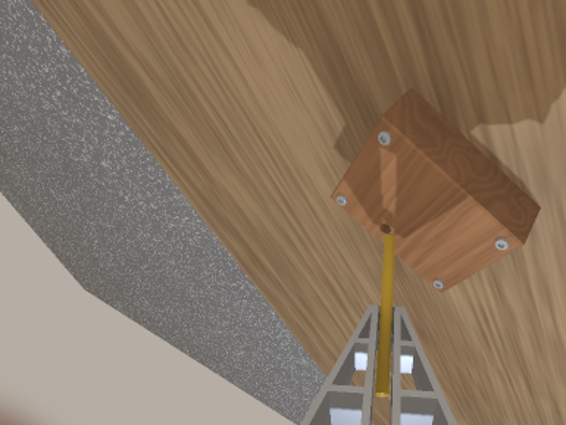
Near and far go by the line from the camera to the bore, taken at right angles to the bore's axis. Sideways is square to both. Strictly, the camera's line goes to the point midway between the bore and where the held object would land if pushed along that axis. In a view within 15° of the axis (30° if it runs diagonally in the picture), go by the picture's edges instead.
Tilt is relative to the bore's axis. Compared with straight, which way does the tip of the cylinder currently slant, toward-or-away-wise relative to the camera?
Toward the camera

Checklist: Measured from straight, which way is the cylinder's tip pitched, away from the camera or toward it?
The tip is pitched 4° toward the camera.

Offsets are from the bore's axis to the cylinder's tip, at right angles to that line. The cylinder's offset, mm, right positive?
3.8 mm

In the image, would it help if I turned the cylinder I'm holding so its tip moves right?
Yes

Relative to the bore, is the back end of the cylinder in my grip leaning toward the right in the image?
Yes

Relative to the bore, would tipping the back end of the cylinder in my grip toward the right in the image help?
No

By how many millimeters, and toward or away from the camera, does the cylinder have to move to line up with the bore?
4.5 mm away from the camera.

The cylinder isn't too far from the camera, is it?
No, it isn't.
